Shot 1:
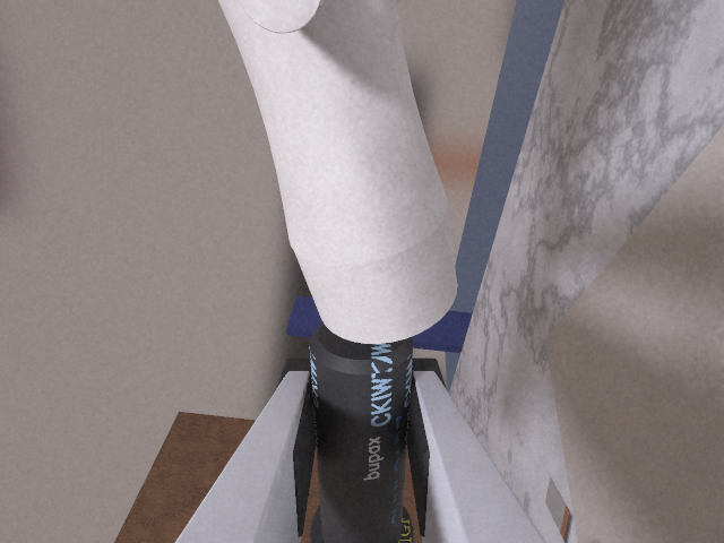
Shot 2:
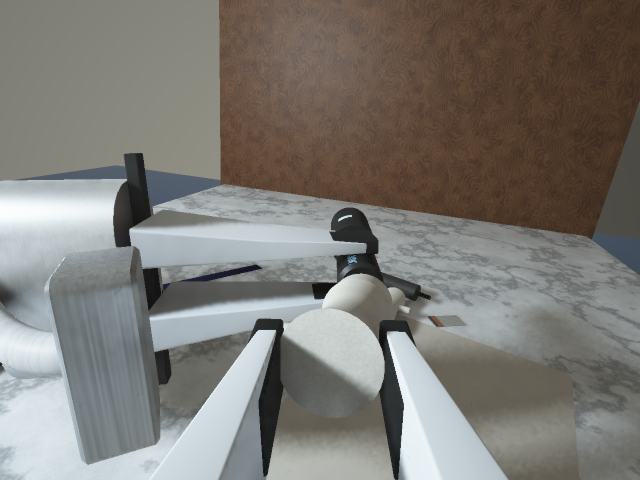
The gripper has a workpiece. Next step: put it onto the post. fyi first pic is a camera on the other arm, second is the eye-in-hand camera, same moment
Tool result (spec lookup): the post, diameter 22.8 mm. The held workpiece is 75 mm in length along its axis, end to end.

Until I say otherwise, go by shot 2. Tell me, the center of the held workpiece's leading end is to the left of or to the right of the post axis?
left
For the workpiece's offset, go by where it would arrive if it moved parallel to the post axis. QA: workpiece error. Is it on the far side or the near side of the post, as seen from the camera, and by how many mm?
Far side, 5 mm
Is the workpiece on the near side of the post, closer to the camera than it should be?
No
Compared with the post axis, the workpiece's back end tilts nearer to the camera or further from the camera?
nearer
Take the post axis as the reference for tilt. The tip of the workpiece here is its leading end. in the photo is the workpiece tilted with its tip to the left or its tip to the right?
right
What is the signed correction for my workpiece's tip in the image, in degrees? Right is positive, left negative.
-8°
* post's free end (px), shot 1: (361, 333)
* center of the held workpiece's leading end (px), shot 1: (386, 292)
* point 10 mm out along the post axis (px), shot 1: (361, 292)
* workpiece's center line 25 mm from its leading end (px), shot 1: (357, 183)
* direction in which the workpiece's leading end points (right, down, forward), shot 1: [0.23, 0.78, 0.58]
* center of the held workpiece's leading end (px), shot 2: (361, 304)
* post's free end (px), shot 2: (360, 285)
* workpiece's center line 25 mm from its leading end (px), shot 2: (354, 317)
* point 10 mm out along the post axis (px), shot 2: (362, 293)
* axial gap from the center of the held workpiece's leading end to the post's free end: 10 mm
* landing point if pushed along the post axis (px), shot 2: (359, 295)
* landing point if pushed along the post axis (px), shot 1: (385, 334)
